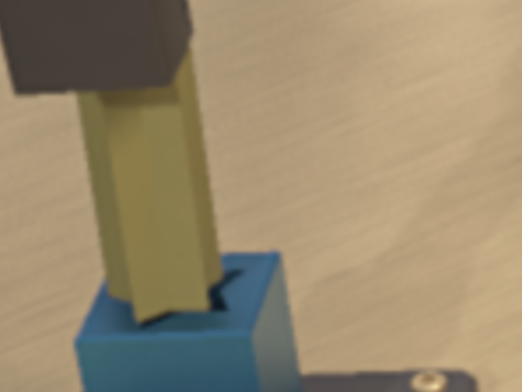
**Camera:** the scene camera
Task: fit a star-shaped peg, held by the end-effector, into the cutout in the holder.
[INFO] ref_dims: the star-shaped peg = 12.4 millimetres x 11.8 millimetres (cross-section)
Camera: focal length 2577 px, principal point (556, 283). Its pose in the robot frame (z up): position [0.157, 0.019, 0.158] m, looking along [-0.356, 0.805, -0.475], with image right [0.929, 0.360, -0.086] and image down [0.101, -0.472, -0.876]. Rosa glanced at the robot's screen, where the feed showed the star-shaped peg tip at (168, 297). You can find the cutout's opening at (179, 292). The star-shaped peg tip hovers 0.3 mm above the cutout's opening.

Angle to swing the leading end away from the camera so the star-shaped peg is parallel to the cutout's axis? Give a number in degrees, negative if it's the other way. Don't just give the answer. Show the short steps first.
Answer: Leading end at (168, 297)
20 mm back along its center line: (143, 128)
If it were straight, that would be at (137, 129)
The difference has a component of 0.9 px farther from the camera
At about 3.89 px/mm, that's 0.9 / 3.89 = 0.2 mm
Its tail end leans asin(0.2 / 20) = 1° that way, so its leading end points closer to the camera
Final answer: 1

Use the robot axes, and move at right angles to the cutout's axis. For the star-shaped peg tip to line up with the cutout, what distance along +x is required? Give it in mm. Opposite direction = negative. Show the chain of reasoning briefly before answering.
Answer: Move right ≈ 1.2 mm, along [0.84, 0.55, 0.00]
Move farther from the camera ≈ 1.4 mm, along [-0.55, 0.84, 0.00]
x: 1.2 × 0.84 + 1.4 × -0.55 = 0.2 mm
Final answer: 0.2

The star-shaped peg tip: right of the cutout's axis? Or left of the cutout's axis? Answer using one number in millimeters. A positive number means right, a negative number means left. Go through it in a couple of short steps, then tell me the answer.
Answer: Leading end at (168, 297), cutout at (179, 292)
Gap along the axis ≈ 0.3 mm
Pushed straight in, it lands at (168, 300)
Its miss has a component of 11.7 px left
Scale that way ≈ 9.38 px/mm
Offset = 11.7 / 9.38 = 1.2 mm
Final answer: -1.2

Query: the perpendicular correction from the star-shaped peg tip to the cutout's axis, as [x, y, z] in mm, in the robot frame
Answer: [0.3, 1.9, 0.0]

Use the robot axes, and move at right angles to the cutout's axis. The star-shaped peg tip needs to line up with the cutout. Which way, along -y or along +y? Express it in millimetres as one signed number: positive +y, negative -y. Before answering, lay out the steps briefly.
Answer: Move right ≈ 1.2 mm, along [0.84, 0.55, 0.00]
Move farther from the camera ≈ 1.4 mm, along [-0.55, 0.84, 0.00]
y: 1.2 × 0.55 + 1.4 × 0.84 = 1.8 mm
Final answer: 1.8

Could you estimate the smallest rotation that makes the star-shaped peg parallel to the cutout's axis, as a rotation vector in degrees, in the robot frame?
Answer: [1, -1, 0]

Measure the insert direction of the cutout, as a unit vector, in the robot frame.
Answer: [0.00, 0.00, -1.00]

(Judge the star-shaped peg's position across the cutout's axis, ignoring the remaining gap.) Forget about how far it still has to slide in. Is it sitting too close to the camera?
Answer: Yes

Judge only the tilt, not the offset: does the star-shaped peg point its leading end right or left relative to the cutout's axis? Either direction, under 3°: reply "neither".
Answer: neither

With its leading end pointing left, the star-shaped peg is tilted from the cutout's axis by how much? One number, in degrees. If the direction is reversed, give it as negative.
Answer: 2
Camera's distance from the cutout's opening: 28.1 cm
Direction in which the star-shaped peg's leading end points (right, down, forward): [0.06, 0.89, 0.46]
